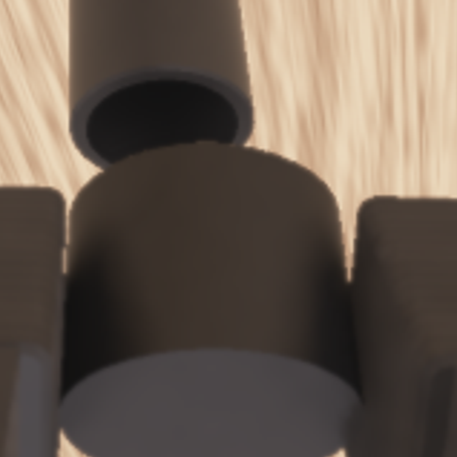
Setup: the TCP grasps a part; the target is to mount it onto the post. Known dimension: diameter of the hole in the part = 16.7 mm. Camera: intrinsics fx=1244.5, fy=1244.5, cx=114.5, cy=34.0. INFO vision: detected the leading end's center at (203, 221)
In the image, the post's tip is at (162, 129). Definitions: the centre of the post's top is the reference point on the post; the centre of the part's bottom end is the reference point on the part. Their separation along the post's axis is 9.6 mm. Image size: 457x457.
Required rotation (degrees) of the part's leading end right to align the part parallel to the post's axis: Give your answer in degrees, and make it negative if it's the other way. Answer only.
-3
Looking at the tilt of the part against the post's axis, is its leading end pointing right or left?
right
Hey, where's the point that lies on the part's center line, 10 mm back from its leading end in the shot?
(207, 340)
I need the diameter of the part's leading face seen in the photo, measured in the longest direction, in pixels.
271 px
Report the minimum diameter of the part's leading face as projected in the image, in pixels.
150 px
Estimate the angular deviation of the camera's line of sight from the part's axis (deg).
57 degrees
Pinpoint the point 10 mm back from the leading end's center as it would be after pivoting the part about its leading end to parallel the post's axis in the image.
(213, 339)
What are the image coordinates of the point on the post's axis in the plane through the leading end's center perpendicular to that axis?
(168, 227)
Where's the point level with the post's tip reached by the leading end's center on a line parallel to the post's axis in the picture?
(194, 123)
